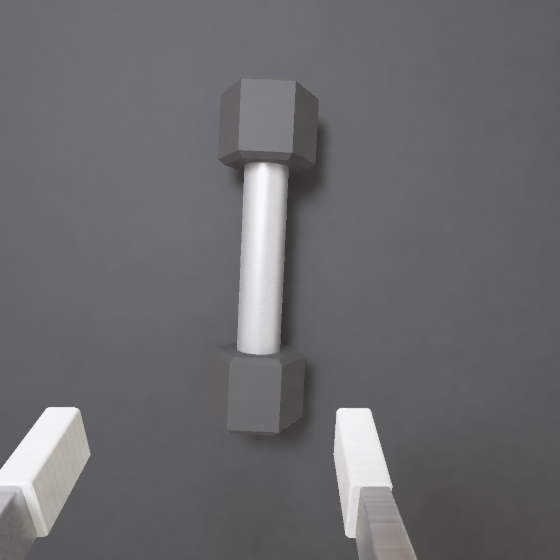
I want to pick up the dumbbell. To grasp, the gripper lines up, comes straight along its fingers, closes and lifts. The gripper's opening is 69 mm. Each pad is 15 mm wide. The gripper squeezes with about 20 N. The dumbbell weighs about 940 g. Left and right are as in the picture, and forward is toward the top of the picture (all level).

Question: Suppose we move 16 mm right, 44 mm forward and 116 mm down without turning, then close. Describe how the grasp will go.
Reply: It's held firmly, and lifts cleanly.

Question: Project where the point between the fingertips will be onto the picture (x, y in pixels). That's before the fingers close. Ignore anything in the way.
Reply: (274, 263)

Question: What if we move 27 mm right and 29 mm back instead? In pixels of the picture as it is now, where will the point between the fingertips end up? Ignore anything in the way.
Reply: (306, 533)

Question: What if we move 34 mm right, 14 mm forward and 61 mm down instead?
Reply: (314, 337)

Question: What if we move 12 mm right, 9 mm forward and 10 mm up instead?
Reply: (249, 416)
